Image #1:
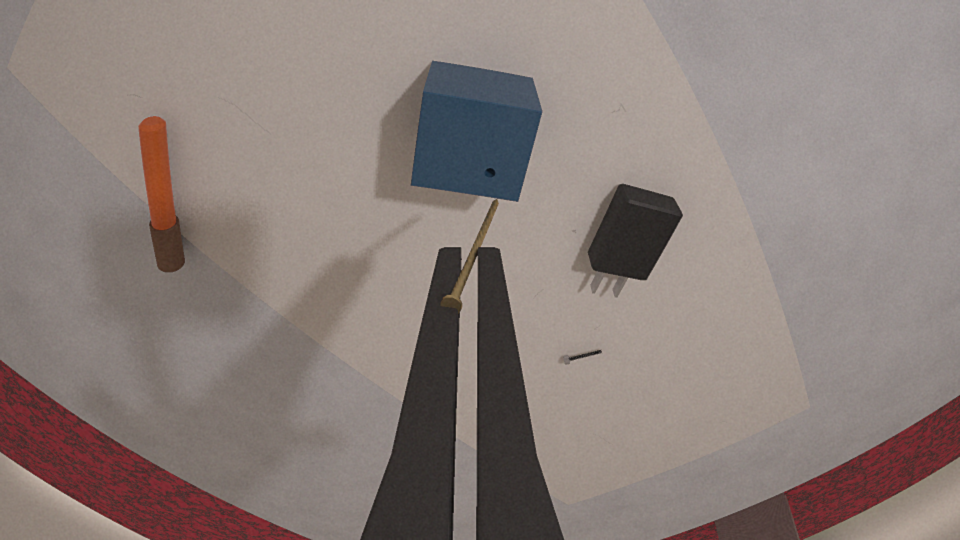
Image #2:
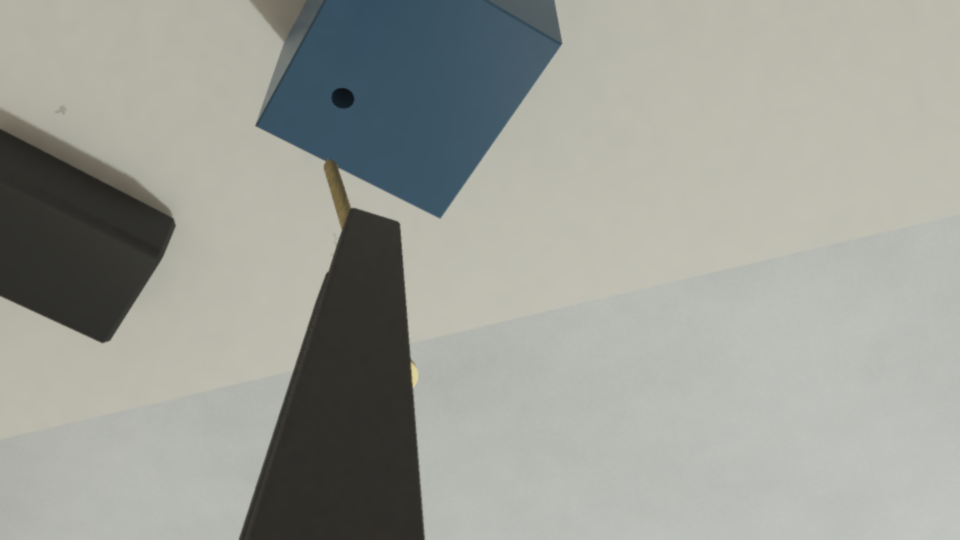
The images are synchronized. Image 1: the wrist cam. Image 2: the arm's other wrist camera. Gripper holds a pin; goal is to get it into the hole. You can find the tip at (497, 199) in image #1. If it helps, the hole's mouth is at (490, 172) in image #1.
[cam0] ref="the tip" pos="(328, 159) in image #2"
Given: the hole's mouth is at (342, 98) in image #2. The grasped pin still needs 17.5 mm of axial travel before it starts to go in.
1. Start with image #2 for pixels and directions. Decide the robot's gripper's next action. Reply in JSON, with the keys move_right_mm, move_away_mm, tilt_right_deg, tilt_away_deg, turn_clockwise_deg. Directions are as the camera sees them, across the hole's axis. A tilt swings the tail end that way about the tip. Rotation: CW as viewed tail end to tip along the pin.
{"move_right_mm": 0.3, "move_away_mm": -2.0, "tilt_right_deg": -11, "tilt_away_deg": 10, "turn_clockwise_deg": 0}
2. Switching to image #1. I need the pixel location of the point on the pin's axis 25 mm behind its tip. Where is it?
(482, 232)
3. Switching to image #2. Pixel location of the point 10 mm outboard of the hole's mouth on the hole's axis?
(336, 125)
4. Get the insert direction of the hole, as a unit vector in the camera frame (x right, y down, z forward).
[-0.02, -0.57, 0.82]
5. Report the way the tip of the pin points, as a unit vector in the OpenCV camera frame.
[-0.24, -0.46, 0.86]
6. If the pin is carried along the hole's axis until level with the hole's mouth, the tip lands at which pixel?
(338, 108)
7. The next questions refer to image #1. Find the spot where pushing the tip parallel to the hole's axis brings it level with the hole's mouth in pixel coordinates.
(495, 173)
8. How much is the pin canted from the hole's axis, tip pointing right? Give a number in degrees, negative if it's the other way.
11
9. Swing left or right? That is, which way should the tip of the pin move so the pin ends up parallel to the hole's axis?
left
